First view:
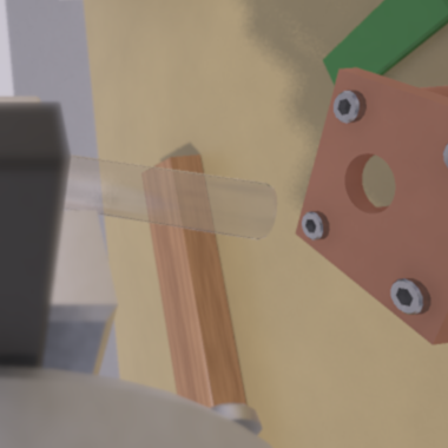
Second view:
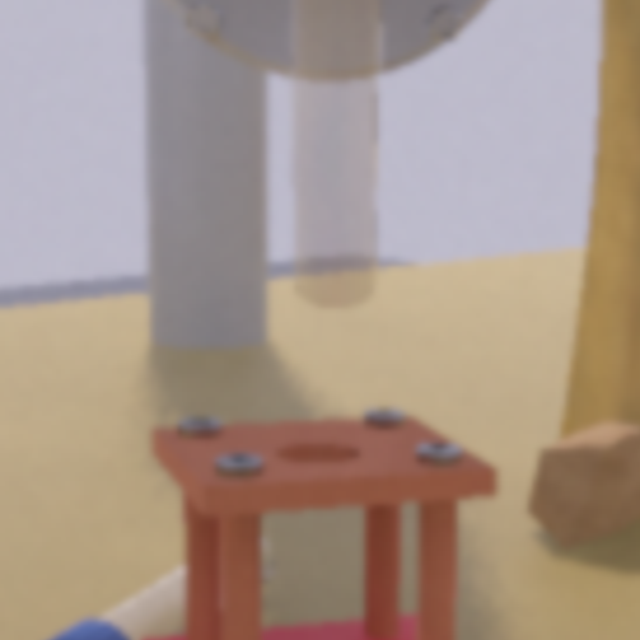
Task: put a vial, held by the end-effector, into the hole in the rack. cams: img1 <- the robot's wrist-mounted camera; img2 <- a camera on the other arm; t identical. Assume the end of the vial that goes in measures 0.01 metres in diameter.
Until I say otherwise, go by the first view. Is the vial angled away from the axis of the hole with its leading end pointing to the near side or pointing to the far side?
Near side
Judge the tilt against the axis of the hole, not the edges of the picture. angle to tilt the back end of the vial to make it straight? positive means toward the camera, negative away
+14°
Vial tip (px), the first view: (266, 212)
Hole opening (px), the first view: (368, 183)
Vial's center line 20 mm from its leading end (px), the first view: (148, 194)
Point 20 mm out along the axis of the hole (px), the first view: (263, 193)
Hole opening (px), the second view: (317, 453)
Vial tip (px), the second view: (334, 291)
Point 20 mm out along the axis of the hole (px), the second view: (317, 294)
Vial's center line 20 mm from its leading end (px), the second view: (335, 139)
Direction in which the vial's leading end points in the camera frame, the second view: [-0.04, 0.81, 0.58]
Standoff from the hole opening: 2.00 cm
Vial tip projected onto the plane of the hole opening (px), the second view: (334, 448)
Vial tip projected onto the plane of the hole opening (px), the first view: (372, 201)
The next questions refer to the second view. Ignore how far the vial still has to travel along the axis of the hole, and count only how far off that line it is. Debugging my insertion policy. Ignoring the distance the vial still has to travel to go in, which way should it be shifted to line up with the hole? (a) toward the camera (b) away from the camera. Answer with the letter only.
a
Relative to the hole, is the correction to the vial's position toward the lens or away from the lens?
Toward the lens
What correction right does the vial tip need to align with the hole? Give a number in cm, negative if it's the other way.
-0.21
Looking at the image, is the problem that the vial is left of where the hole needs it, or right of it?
It's right of it.
